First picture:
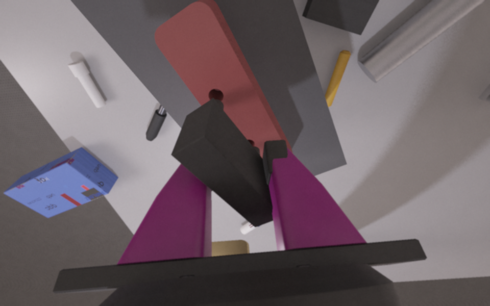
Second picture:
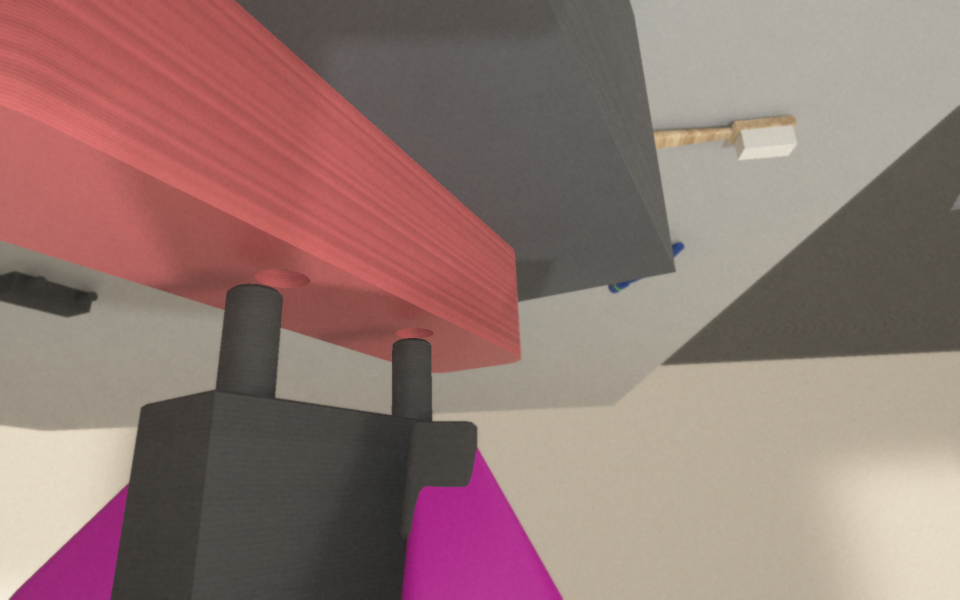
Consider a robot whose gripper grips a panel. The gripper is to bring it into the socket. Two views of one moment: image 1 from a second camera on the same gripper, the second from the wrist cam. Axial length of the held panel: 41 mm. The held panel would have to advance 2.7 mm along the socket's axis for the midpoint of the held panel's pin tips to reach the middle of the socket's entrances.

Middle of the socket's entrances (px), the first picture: (233, 122)
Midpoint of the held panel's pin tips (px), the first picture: (236, 129)
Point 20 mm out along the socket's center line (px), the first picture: (232, 145)
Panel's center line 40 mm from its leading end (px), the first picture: (234, 188)
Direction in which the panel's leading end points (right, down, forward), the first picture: [-0.02, -0.62, 0.78]
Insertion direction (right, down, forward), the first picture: [-0.02, -0.61, 0.79]
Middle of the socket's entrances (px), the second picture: (358, 310)
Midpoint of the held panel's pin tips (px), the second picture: (345, 320)
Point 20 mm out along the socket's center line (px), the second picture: (354, 435)
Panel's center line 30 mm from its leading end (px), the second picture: (337, 525)
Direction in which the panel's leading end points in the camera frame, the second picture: [-0.04, -0.94, 0.34]
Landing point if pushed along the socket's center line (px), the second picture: (346, 304)
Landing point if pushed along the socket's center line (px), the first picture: (236, 127)
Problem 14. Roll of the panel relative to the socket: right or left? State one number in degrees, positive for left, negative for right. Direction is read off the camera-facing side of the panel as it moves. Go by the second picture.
5.0
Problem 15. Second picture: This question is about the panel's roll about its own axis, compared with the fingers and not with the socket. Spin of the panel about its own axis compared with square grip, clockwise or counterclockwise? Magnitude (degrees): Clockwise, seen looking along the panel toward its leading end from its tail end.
Counterclockwise, 31.6°
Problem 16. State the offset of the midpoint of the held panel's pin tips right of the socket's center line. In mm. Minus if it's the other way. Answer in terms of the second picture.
-2.0
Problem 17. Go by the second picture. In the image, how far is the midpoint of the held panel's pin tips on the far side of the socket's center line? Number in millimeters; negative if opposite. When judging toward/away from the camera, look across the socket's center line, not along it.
-2.6
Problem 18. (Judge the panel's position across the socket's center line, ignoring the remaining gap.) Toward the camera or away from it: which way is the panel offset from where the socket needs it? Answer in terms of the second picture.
Toward
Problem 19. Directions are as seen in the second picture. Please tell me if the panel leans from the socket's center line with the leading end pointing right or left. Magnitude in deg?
Left, 0.3°
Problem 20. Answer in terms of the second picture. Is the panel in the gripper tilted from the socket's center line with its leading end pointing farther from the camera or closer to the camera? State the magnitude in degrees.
Farther, 0.6°
